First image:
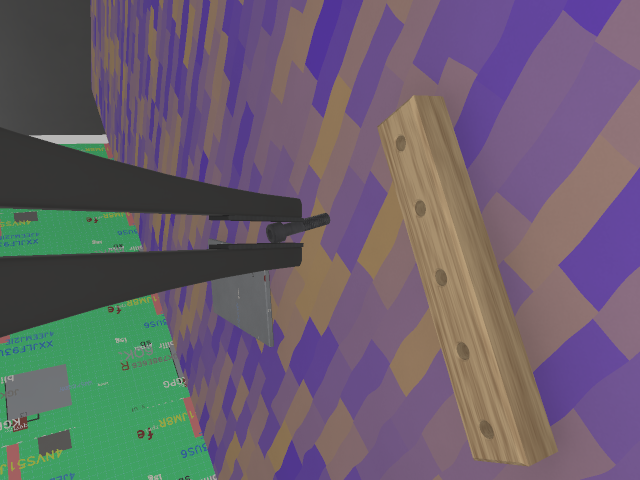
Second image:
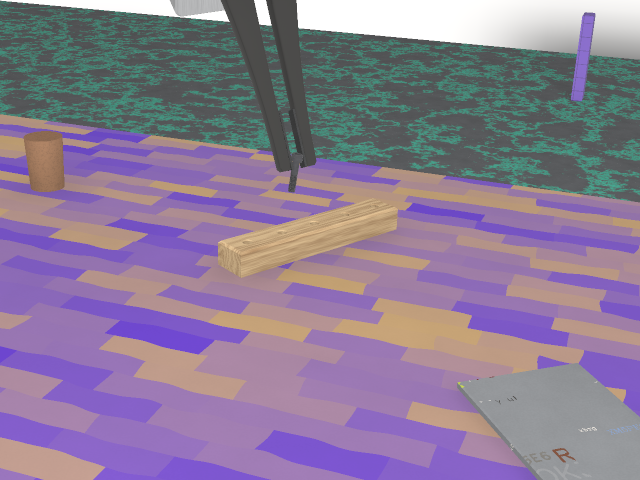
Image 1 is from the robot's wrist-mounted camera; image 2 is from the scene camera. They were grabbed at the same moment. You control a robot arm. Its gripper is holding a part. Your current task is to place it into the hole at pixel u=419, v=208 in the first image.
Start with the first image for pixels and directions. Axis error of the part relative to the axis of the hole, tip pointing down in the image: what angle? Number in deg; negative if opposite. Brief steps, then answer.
Tip at [327, 218]
20 mm back along its center line: [272, 234]
If it were straight, that would be at [270, 224]
The difference has a component of 9.7 px down in the image
At about 3.3 px/mm, that's 9.7 / 3.3 = 2.9 mm
Its rear end leans asin(2.9 / 20) = 8° that way, so its tip points up in the image
Answer: -8

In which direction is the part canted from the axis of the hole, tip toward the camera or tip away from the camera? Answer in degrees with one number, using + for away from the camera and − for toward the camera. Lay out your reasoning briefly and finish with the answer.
Tip at [327, 218]
20 mm back along its center line: [272, 234]
If it were straight, that would be at [270, 224]
The difference has a component of 0.2 px away from the camera
At about 1.39 px/mm, that's 0.2 / 1.39 = 0.1 mm
Its rear end leans asin(0.1 / 20) = 0° that way
Answer: 0

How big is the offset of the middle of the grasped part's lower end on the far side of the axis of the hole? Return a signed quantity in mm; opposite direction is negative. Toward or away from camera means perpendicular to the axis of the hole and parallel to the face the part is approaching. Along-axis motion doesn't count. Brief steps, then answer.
The first image: tip at [327, 218], hole at [419, 208]
The second image: tip at [291, 191], hole at [281, 232]
Let g be the gap along the axis, d the offset away from the first image's camera, and s the offset downward in the first image
s ≈ 0.0 mm
In the first image it looks 29.3 mm out along the axis: 0.75 g + 0.66 d = 29.3
In the second image it looks 21.8 mm out along the axis: 0.92 g - 0.35 d + 0.15 s = 21.8
Solving: g = 28.3 mm, d = 12.2 mm
Answer: 12.2

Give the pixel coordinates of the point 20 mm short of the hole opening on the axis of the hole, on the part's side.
[370, 213]

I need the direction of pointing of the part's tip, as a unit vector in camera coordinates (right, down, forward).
[0.84, -0.25, 0.48]

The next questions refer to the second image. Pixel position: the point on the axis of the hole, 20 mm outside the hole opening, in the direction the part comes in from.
[282, 198]

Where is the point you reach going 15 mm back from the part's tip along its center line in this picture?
[295, 164]

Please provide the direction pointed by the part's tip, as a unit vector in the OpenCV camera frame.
[-0.16, 0.93, 0.33]

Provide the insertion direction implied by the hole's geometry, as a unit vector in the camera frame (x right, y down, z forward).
[-0.03, 0.92, 0.39]

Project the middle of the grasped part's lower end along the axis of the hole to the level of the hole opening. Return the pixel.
[290, 240]

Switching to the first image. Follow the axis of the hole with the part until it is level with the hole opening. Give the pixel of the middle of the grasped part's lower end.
[395, 211]

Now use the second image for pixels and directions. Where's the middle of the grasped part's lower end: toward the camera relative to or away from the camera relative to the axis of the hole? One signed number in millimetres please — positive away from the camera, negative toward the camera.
-11.3

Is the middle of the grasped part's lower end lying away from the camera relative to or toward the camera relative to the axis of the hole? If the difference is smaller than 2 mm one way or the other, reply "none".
toward
